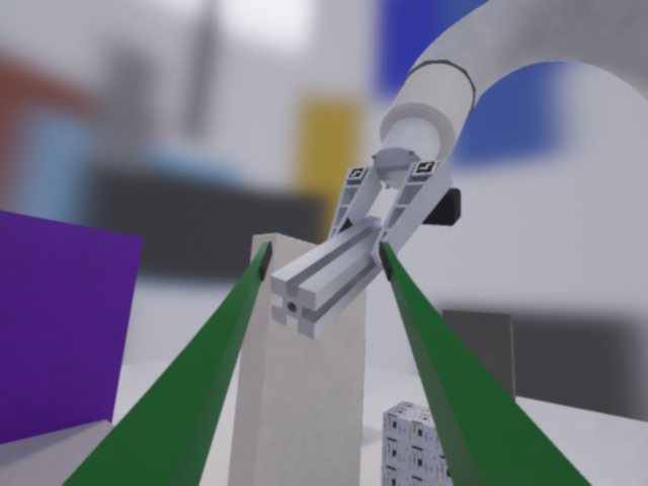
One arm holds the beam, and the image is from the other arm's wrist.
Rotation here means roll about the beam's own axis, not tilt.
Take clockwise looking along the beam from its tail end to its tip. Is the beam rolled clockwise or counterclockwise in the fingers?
Counterclockwise

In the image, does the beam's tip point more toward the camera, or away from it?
Toward

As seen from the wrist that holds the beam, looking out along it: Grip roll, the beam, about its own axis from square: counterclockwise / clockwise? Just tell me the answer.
Counterclockwise

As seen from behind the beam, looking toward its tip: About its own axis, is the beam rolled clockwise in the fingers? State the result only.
No

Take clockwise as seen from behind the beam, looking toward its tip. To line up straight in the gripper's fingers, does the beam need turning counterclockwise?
No
